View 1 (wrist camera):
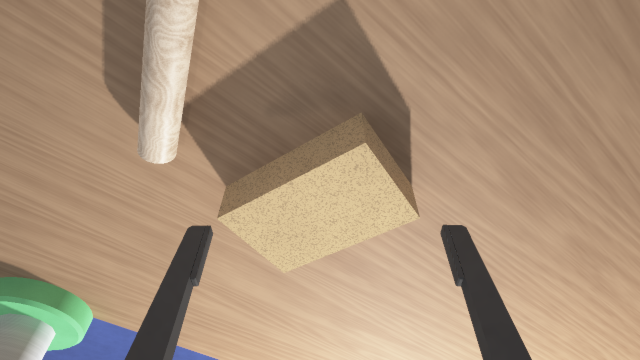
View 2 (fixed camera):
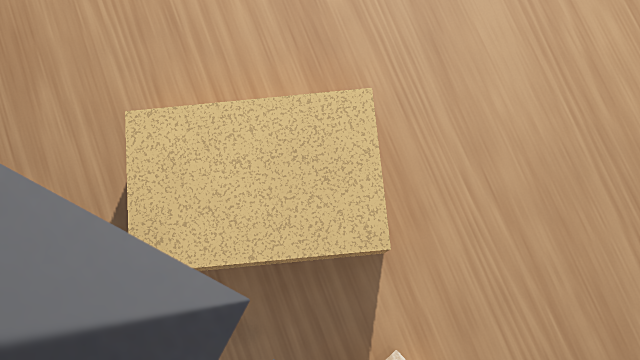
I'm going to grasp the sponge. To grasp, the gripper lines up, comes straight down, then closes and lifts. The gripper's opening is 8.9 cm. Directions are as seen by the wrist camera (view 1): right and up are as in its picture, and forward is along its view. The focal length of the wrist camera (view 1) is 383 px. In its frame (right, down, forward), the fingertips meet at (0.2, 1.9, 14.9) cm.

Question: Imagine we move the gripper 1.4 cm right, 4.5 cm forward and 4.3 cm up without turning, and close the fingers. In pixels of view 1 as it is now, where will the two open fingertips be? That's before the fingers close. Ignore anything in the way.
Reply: (265, 132) and (441, 131)

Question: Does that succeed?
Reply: No.
